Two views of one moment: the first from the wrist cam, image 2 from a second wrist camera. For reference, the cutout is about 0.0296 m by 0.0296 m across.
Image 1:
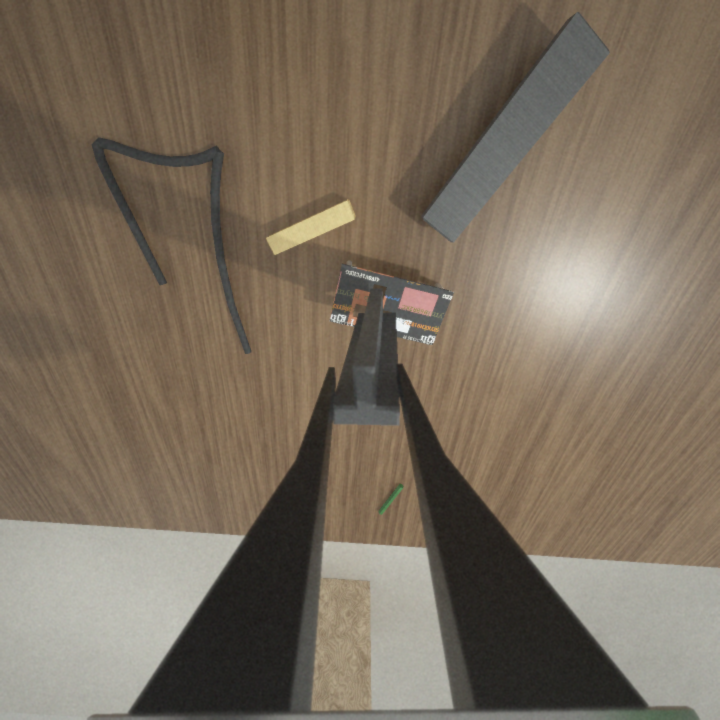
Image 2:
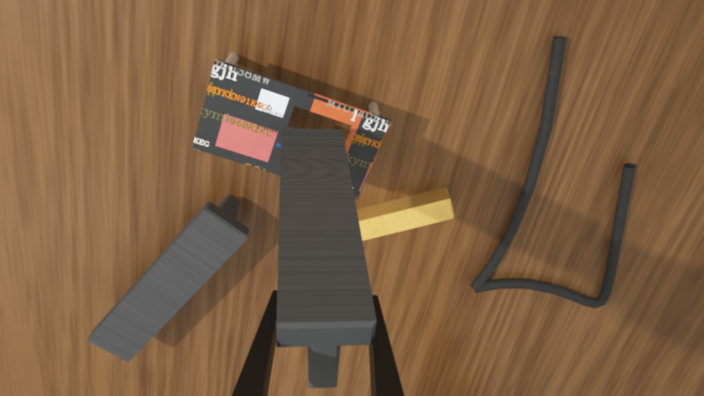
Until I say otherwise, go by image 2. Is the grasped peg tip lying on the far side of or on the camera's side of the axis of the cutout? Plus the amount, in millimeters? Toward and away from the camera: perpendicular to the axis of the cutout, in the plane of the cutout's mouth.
Far side, 1.6 mm

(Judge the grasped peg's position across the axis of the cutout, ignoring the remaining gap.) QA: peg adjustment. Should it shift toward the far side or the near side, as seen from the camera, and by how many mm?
Near side, 1.6 mm

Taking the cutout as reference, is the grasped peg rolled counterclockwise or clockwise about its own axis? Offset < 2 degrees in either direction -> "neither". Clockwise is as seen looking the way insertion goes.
Counterclockwise

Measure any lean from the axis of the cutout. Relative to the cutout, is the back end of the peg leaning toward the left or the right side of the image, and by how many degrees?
Toward the right side, 4 degrees

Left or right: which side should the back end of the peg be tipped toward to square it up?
Left

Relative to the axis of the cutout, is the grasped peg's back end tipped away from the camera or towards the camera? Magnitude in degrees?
Away, 3 degrees

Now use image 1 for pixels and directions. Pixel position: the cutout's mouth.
(375, 303)

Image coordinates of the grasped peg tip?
(377, 306)

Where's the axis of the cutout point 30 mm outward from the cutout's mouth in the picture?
(376, 318)

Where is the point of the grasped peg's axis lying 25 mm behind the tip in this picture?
(375, 317)

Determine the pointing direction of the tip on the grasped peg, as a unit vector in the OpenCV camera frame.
[0.10, -0.44, 0.89]

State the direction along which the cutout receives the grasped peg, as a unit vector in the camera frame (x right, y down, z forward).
[0.03, -0.50, 0.87]

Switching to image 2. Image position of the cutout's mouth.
(313, 142)

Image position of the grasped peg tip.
(311, 154)

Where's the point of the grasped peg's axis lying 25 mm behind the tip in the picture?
(312, 181)

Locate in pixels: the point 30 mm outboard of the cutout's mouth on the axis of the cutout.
(311, 169)

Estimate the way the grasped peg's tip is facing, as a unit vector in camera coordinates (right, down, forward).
[-0.10, -0.54, 0.83]

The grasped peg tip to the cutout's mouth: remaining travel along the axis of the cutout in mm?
11.0 mm

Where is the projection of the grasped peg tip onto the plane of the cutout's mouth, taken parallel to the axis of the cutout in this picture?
(311, 145)

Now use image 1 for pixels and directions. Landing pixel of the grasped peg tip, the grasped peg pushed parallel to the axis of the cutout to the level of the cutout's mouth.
(376, 301)
